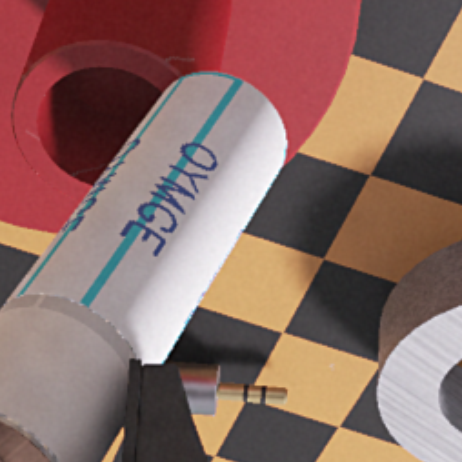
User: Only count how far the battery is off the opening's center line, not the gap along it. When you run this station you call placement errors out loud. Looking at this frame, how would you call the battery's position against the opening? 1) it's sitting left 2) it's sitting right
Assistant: 2
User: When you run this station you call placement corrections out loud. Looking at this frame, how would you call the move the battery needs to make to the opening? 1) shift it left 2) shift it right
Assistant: 1
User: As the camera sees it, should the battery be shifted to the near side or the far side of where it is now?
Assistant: the far side
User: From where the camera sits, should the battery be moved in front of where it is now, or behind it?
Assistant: behind
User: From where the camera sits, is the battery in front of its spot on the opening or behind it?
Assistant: in front
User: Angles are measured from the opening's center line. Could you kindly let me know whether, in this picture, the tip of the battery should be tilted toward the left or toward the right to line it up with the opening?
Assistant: The tip should be tilted toward the left.
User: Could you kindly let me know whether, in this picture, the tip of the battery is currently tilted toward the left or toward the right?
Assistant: The tip is tilted toward the right.
